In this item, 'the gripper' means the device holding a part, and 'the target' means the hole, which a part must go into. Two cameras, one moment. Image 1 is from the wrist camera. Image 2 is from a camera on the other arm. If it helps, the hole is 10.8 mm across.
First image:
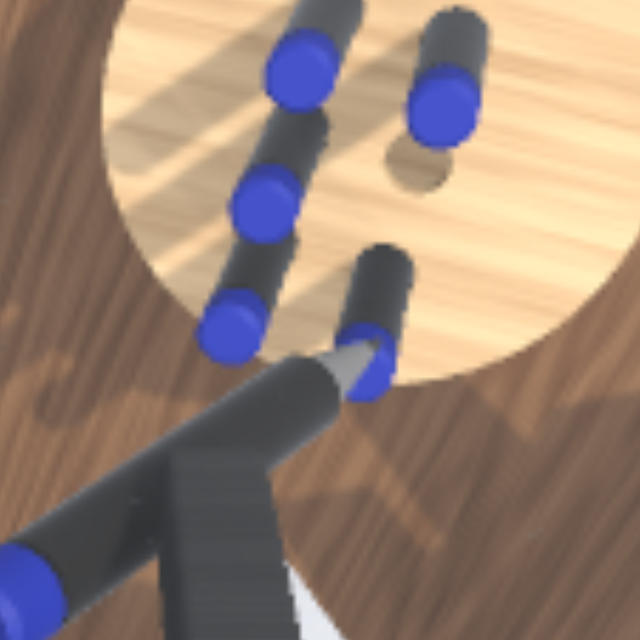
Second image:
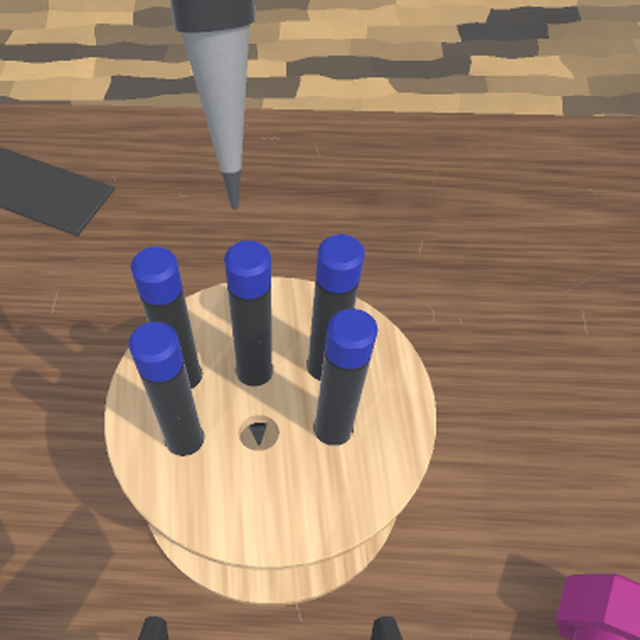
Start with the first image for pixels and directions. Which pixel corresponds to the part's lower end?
(379, 340)
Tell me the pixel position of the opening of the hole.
(417, 162)
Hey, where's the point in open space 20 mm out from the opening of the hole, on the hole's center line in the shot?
(408, 202)
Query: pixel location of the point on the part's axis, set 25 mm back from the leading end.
(286, 405)
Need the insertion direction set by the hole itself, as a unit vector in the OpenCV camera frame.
[0.26, -0.46, 0.85]
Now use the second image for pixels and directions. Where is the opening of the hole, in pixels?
(258, 432)
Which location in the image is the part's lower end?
(235, 208)
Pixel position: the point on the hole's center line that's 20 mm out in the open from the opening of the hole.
(256, 390)
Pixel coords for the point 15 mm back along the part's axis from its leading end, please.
(221, 85)
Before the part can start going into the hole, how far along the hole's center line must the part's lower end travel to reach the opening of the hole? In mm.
69 mm
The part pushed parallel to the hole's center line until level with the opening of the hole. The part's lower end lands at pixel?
(253, 433)
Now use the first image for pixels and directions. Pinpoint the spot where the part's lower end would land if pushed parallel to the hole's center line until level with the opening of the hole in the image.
(415, 171)
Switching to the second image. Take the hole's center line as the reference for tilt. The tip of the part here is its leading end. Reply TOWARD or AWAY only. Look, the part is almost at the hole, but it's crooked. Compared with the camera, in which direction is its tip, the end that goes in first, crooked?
TOWARD
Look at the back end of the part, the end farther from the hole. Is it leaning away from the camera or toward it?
Away
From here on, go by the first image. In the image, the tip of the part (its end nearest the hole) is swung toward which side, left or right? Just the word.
right
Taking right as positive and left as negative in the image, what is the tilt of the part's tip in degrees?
21°
